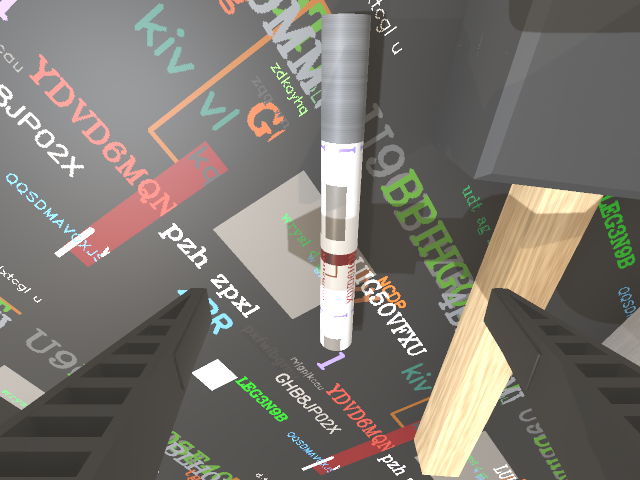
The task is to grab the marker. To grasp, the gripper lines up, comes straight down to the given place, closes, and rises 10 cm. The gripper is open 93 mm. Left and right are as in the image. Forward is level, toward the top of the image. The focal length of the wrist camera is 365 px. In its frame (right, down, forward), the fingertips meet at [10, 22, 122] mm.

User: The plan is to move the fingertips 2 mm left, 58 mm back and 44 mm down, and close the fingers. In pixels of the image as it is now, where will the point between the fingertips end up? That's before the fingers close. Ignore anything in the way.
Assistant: [334, 341]

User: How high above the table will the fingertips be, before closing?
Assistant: 6 mm

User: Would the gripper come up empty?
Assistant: No.

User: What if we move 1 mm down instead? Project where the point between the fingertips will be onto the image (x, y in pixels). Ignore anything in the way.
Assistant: [348, 301]
